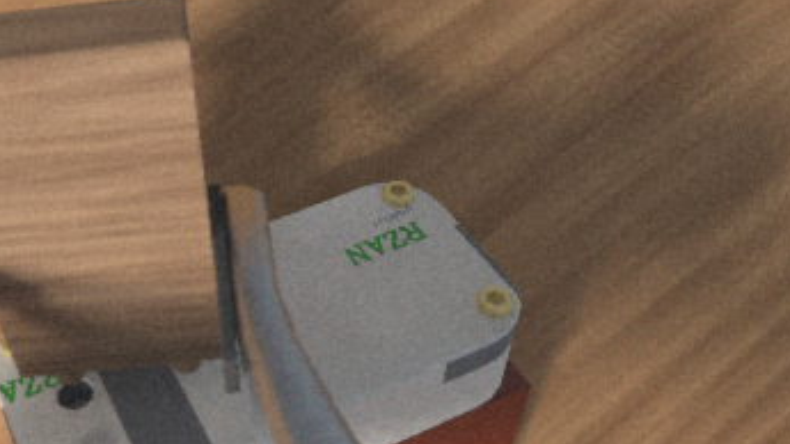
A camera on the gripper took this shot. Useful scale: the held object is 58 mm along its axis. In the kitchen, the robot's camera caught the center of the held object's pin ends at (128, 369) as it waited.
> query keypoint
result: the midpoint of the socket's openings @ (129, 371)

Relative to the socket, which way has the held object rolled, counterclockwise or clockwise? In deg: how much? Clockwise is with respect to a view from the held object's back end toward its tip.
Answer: clockwise, 21 degrees

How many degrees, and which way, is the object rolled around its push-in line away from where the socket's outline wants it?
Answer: 21° clockwise.

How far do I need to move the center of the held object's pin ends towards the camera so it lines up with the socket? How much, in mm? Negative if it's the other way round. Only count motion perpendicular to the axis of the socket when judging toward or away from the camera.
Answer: 0

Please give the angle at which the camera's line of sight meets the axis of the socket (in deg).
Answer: 37 degrees

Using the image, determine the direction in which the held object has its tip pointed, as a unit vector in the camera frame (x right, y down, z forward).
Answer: [0.10, 0.66, 0.74]

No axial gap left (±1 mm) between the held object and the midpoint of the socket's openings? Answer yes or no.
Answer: yes

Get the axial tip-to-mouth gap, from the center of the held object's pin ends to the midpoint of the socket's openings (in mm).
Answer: 0 mm

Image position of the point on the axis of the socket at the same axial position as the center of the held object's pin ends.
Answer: (129, 370)

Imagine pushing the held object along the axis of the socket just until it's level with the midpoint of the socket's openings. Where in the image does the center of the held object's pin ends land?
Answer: (128, 369)
